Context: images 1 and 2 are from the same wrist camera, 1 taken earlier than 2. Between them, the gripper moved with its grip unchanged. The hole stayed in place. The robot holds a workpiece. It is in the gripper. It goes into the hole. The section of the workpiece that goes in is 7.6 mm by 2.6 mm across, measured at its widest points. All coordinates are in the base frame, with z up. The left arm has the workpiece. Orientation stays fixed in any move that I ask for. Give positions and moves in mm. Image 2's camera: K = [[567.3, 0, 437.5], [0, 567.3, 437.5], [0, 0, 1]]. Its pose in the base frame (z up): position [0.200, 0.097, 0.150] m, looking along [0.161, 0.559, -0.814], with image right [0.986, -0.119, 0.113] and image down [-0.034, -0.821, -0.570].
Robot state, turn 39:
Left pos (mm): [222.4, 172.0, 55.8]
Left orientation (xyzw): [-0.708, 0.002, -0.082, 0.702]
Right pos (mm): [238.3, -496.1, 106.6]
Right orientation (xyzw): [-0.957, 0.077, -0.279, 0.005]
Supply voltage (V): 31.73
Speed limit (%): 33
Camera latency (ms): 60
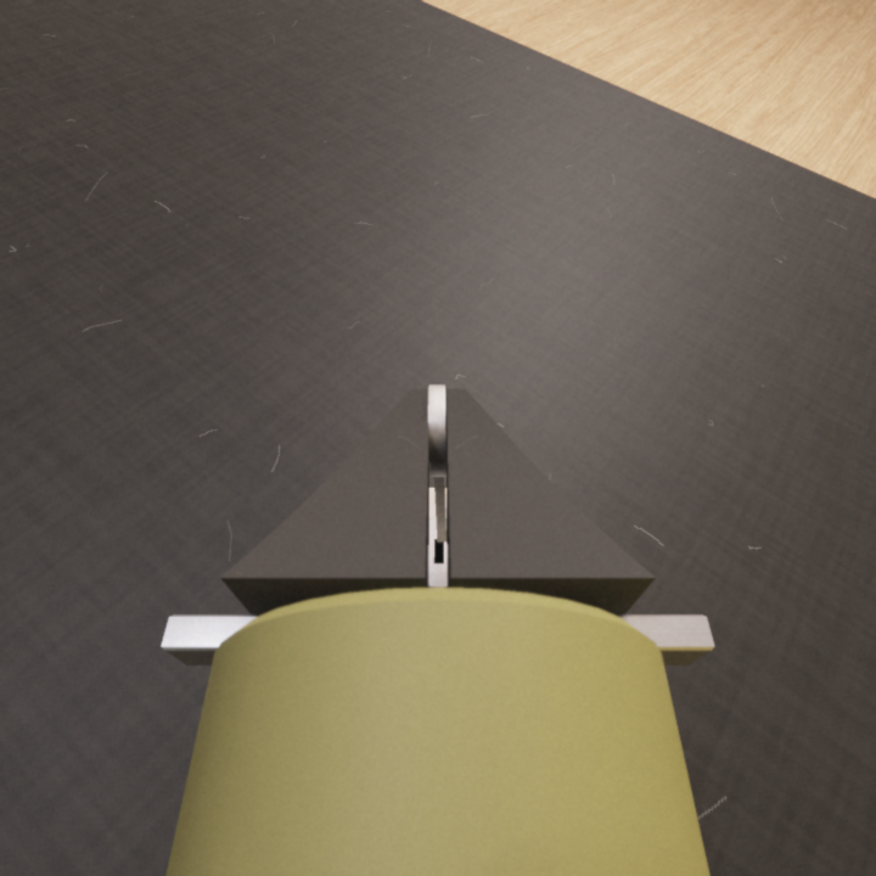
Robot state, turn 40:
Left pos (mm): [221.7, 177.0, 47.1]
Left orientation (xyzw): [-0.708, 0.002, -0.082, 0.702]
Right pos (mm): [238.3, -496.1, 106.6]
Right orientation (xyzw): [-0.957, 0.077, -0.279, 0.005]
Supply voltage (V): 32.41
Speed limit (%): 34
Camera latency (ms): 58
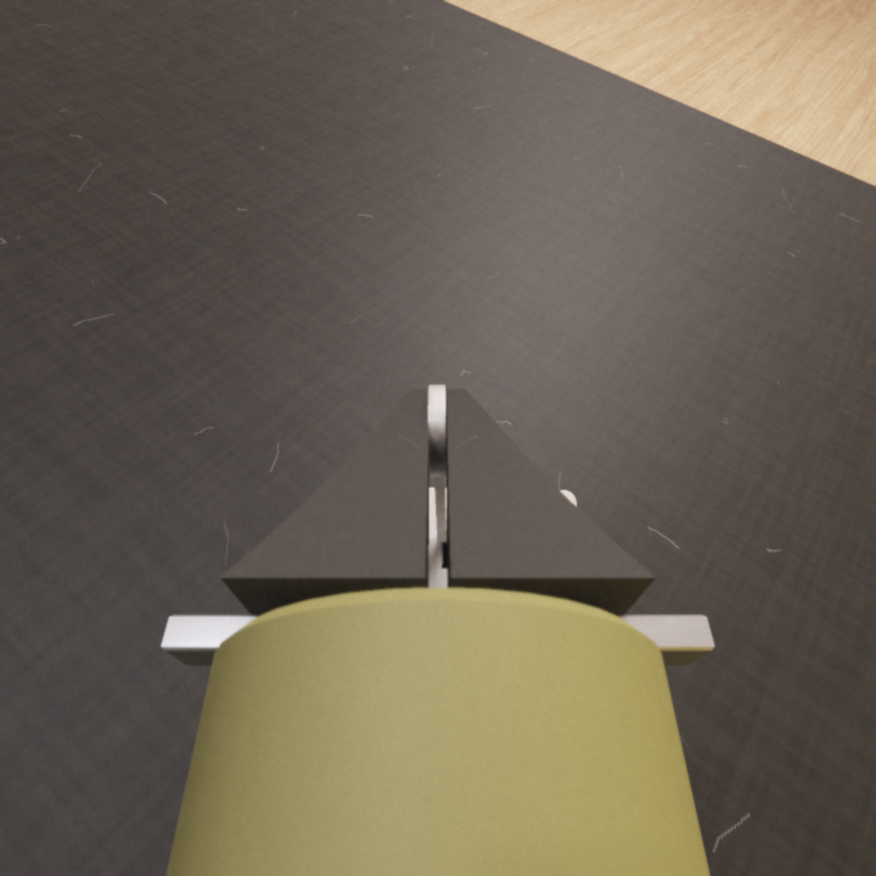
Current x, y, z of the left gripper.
[221.7, 177.0, 47.1]

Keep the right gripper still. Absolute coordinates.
[238.3, -496.1, 106.6]

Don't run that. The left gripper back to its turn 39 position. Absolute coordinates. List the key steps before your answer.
Now at [221.7, 177.0, 47.1]
Move by [0.7, -5.0, 8.7]
x: 221.7 + 0.7 = 222.4
y: 177.0 - 5.0 = 172.0
z: 47.1 + 8.7 = 55.8
So: [222.4, 172.0, 55.8]
